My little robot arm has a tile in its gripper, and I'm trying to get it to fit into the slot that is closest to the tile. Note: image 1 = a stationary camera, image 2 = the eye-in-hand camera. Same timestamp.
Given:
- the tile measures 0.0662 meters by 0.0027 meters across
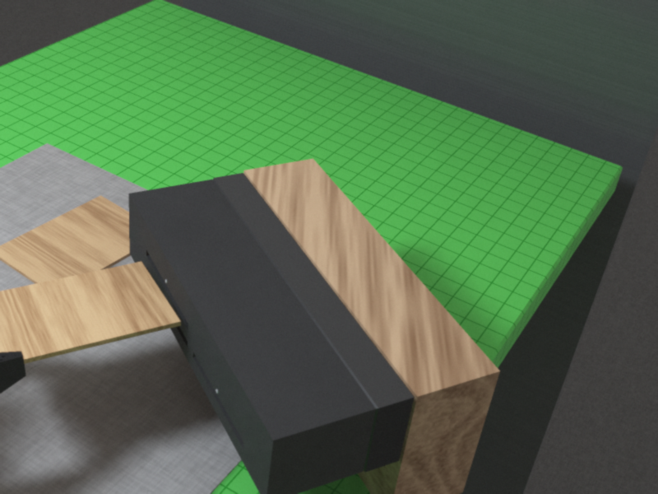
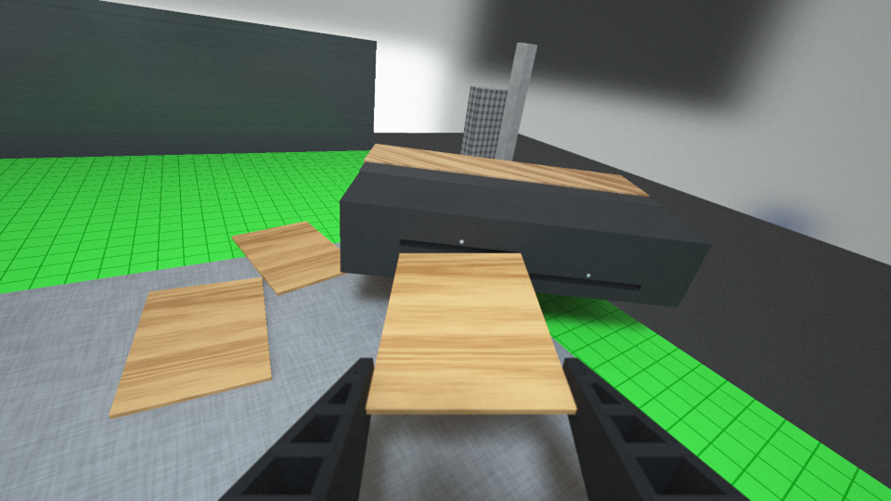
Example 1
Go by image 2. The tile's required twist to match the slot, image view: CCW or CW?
CW

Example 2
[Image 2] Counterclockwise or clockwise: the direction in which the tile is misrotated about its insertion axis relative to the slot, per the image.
counterclockwise

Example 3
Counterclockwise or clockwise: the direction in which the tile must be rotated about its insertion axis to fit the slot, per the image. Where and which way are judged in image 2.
clockwise

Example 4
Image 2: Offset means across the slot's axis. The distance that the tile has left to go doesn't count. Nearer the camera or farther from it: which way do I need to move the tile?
Nearer the camera.

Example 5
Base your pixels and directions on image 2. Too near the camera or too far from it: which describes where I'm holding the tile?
Too far from it.
